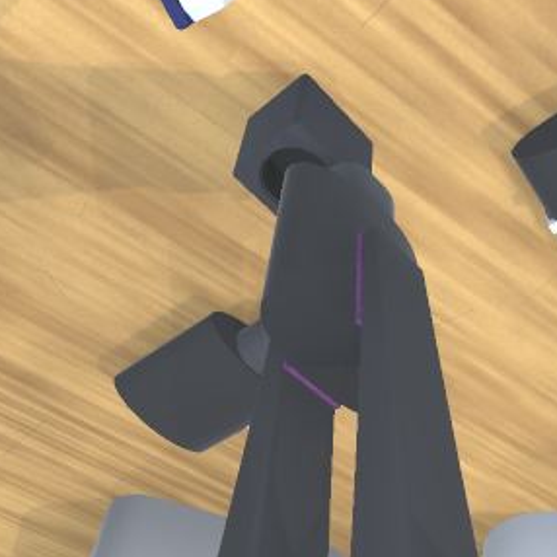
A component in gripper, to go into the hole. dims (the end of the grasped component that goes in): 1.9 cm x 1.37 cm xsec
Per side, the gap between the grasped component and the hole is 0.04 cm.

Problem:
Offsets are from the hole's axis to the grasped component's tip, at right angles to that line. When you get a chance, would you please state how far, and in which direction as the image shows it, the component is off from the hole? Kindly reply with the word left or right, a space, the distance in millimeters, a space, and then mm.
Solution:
right 12.3 mm

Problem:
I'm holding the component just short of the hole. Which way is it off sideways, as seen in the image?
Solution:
Right.

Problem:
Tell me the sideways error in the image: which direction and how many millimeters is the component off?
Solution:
Right, 12.3 mm
